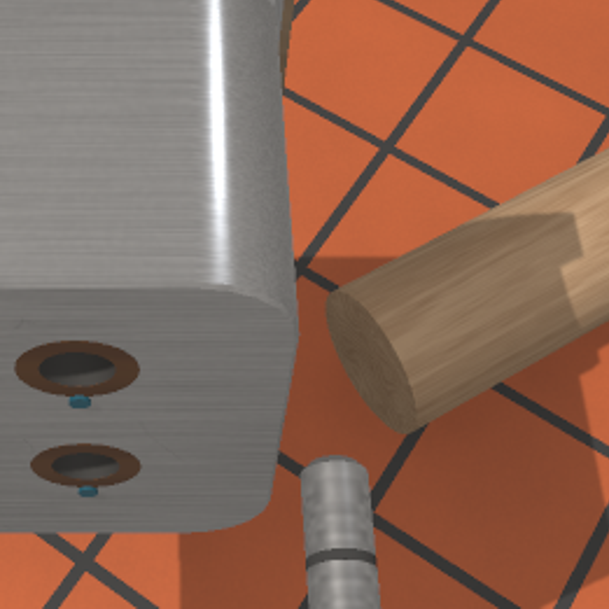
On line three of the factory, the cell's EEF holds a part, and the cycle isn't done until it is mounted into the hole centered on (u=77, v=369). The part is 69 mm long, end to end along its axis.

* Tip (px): (333, 464)
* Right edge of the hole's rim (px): (115, 368)
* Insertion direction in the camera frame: [0.00, -0.78, 0.62]
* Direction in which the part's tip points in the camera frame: [0.00, -0.78, 0.62]
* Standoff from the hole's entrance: 1.7 mm
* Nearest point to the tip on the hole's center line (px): (76, 387)
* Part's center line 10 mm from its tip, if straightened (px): (342, 571)
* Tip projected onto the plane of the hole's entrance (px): (331, 447)

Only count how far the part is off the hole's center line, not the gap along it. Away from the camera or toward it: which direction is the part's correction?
Toward the camera.

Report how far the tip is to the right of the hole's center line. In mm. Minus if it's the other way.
22.8

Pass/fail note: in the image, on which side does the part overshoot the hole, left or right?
Right
